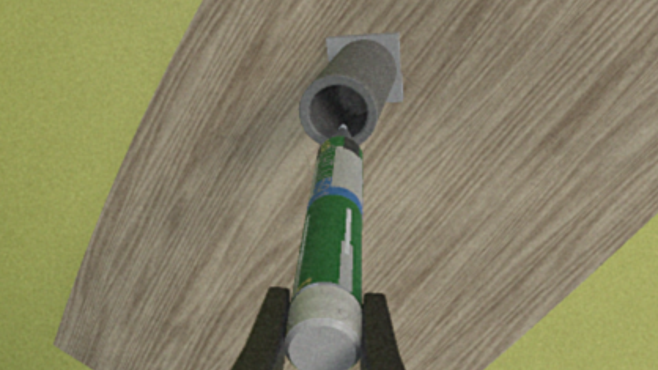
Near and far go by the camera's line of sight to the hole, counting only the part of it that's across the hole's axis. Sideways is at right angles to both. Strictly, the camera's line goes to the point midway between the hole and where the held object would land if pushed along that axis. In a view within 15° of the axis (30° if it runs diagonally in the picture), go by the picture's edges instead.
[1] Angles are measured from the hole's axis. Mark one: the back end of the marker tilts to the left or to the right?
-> right
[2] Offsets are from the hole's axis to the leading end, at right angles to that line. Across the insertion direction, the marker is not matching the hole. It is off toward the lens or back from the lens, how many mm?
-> Back from the lens, 3.0 mm.
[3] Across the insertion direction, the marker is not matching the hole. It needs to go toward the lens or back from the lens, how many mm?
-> Toward the lens, 3.0 mm.
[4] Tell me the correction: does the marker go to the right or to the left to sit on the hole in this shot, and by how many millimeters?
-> To the left, 3.9 millimeters
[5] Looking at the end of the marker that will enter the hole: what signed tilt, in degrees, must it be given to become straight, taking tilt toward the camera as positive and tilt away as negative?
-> 4.6°
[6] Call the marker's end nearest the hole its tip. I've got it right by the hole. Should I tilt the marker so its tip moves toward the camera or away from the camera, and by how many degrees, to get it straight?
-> Tip toward the camera, 4.6°
